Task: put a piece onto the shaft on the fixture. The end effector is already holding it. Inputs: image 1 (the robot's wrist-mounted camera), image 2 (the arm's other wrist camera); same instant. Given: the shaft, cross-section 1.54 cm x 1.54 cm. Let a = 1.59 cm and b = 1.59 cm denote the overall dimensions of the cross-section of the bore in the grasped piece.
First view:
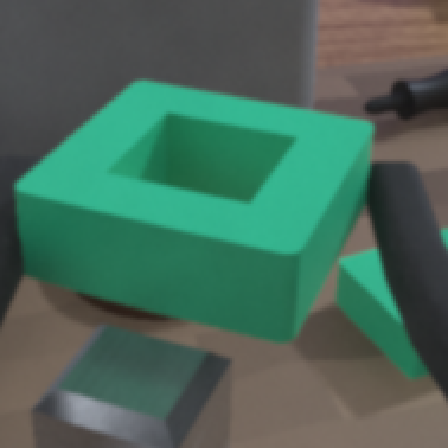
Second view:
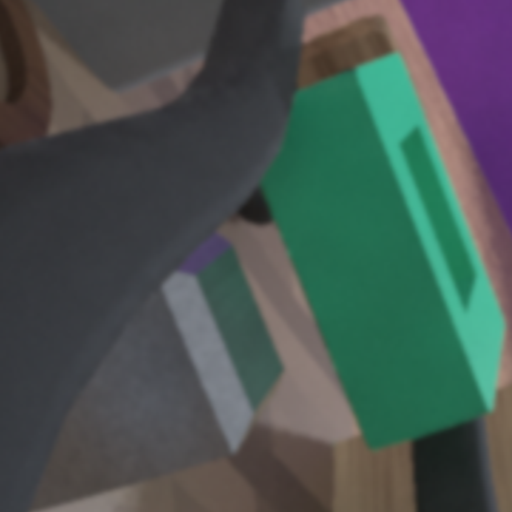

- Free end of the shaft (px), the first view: (134, 369)
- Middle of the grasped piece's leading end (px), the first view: (203, 238)
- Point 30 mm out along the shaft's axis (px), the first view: (127, 96)
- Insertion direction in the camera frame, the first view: [-0.01, 0.92, 0.40]
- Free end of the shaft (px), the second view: (242, 325)
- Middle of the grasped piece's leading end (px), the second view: (333, 253)
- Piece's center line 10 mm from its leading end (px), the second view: (433, 216)
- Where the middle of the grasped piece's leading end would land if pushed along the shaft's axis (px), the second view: (291, 268)
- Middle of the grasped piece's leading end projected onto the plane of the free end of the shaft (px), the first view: (202, 270)
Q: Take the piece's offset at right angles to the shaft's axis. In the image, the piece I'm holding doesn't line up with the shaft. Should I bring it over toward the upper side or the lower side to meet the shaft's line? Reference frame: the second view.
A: lower
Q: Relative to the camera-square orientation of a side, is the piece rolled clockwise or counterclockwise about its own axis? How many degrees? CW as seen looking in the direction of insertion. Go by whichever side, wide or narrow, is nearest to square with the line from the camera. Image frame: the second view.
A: Counterclockwise, 8°
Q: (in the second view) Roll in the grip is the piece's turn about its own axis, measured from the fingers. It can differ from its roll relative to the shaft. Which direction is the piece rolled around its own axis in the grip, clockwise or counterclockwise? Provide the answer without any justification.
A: Clockwise
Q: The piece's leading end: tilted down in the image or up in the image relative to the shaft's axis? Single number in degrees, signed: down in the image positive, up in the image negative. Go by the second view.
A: 0
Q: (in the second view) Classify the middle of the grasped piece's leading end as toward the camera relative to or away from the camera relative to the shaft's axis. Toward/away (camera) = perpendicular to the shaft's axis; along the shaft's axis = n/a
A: Away
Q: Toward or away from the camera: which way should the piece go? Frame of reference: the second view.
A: Toward the camera
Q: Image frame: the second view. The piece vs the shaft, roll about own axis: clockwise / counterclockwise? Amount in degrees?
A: Clockwise, 1°
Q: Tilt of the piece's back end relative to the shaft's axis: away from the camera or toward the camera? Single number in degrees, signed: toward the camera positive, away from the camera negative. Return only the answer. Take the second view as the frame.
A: 0
